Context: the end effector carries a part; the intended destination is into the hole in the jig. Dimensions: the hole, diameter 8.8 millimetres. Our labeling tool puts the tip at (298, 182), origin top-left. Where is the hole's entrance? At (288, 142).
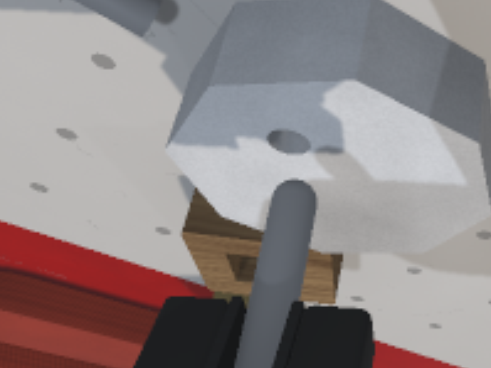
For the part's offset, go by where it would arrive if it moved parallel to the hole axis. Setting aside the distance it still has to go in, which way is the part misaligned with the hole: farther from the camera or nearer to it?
Nearer

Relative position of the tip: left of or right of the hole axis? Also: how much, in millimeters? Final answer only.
Right, 3.5 mm

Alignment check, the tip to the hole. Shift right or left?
Left

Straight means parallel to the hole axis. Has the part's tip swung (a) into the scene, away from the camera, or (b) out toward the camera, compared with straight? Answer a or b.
b

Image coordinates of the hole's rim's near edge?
(291, 130)

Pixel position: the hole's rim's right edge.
(310, 147)

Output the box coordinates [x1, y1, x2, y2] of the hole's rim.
[267, 129, 310, 154]

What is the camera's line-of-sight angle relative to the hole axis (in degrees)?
56.7°

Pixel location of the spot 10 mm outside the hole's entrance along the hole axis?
(279, 183)

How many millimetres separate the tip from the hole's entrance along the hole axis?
11.5 mm

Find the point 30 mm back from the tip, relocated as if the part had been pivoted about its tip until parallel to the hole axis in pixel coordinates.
(265, 330)

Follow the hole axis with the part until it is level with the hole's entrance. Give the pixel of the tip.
(309, 134)
